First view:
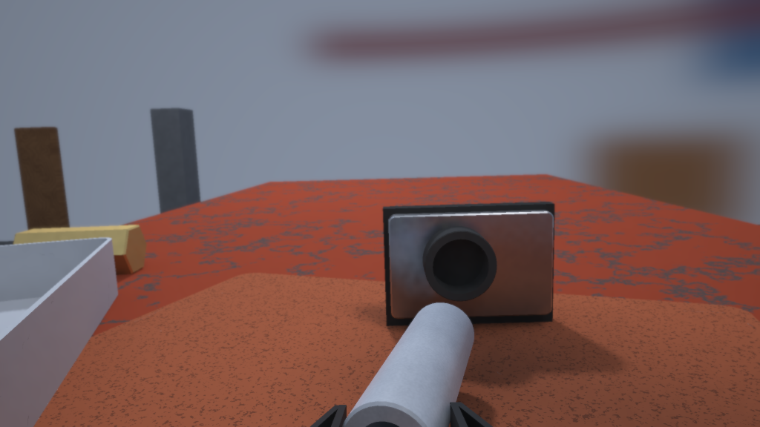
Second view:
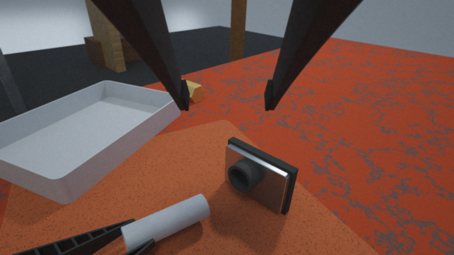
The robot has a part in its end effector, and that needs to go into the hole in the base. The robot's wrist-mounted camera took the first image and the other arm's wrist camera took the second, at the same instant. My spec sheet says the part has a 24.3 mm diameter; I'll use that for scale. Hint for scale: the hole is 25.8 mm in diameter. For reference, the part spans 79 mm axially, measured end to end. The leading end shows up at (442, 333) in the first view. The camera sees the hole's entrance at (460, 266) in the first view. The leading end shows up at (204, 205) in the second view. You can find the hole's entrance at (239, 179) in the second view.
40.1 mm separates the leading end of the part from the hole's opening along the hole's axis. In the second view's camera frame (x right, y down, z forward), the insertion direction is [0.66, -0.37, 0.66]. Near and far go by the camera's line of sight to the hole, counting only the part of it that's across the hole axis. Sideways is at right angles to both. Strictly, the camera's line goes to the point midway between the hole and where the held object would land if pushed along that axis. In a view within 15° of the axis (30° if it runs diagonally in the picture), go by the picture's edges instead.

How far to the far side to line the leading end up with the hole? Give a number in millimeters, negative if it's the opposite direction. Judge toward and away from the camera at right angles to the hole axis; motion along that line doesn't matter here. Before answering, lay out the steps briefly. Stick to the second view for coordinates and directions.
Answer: The second view: leading end at (204, 205), hole at (239, 179)
The first view: leading end at (442, 333), hole at (460, 266)
Let g be the gap along the axis, d the offset away from the second view's camera, and s the offset downward in the second view
s ≈ -2.0 mm
In the second view it looks 44.2 mm out along the axis: 0.8 g + 0.6 d = 44.2
In the first view it looks -18.7 mm across the axis (right is positive): -0.87 d + 0.49 s = -18.7
Solving: g = 40.0 mm, d = 20.4 mm
Answer: -20.4

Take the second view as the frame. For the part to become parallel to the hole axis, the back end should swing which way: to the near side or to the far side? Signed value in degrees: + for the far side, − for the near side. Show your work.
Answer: If it were straight, the part would be seen about 63° from end-on
It's seen about 71° from end-on
Its back end leans 71 - 63 = 8° to the far side, so its leading end points to the near side
Answer: -8

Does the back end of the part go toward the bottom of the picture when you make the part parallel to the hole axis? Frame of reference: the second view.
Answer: Yes
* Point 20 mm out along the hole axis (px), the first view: (467, 278)
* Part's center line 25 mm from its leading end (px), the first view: (430, 359)
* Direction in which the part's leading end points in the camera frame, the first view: [0.28, -0.14, 0.95]
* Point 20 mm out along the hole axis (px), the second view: (226, 189)
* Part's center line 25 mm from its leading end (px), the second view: (181, 215)
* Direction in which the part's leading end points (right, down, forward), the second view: [0.84, -0.25, 0.49]
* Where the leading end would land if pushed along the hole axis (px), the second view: (229, 184)
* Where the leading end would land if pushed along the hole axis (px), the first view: (433, 300)
